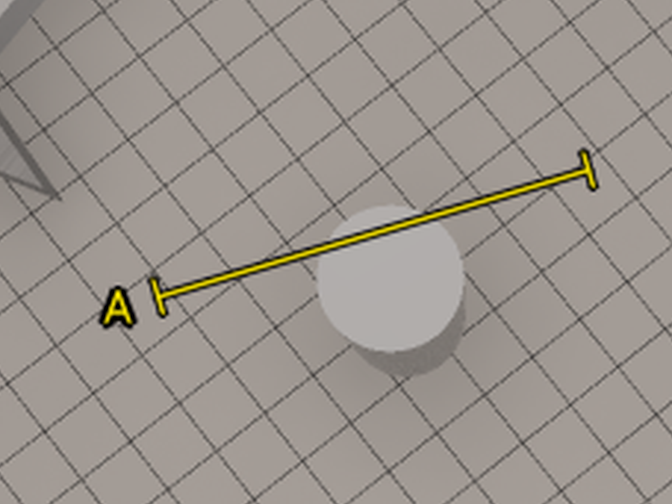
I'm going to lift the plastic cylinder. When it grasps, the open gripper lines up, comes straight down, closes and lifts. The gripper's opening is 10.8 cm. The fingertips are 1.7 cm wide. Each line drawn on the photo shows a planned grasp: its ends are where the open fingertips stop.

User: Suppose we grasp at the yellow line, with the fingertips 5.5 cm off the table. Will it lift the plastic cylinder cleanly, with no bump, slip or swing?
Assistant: Yes.
